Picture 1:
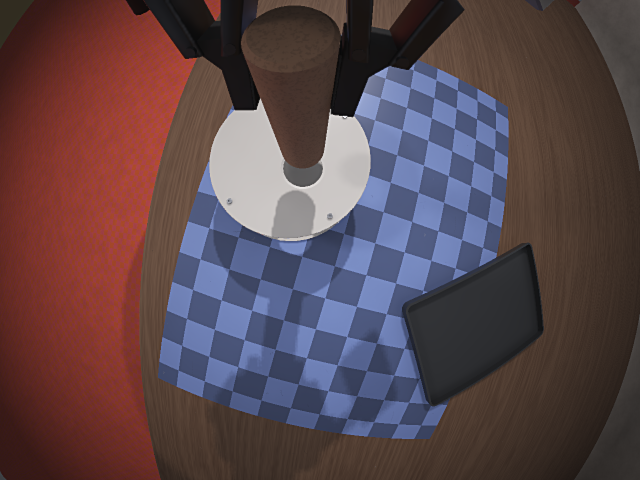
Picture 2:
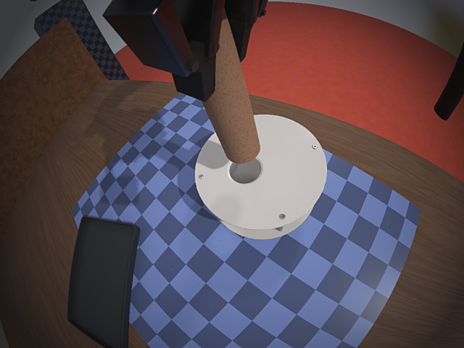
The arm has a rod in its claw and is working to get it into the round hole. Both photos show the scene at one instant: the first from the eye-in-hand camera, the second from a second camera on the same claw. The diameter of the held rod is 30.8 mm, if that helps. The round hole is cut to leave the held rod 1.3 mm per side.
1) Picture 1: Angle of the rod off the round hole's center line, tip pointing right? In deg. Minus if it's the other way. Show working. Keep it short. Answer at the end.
Tip at [302, 148]
50 mm back along its center line: [299, 120]
If it were straight, that would be at [302, 114]
The difference has a component of 3.2 px left
At about 1.86 px/mm, that's 3.2 / 1.86 = 1.7 mm
Its upper end leans asin(1.7 / 50) = 2° that way, so its tip points right
=> 2
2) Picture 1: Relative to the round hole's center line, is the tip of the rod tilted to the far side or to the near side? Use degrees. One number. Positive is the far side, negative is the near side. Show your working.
If it were straight, the rod would be seen about 23° from end-on
It's seen about 19° from end-on
Its upper end leans 23 - 19 = 4° to the near side, so its tip points to the far side
=> 4
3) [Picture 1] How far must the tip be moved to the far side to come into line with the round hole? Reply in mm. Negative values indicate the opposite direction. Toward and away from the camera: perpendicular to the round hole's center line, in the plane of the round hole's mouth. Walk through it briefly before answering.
Picture 1: tip at [302, 148], round hole at [303, 167]
Picture 2: tip at [243, 150], round hole at [244, 168]
Let g be the gap along the axis, d the offset away from picture 1's camera, and s the offset to the right in picture 1
s ≈ 0.0 mm
In picture 1 it looks 13.7 mm out along the axis: 0.32 g + 0.95 d = 13.7
In picture 2 it looks 15.7 mm out along the axis: 0.53 g - 0.47 d - 0.71 s = 15.7
Solving: g = 32.7 mm, d = 3.4 mm
=> -3.4
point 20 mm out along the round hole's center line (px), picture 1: [302, 159]
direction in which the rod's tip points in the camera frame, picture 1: [-0.03, -0.02, 1.00]
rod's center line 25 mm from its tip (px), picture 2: [236, 130]
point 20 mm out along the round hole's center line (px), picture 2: [241, 157]
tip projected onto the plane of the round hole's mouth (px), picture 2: [248, 169]
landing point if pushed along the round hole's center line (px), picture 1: [302, 163]
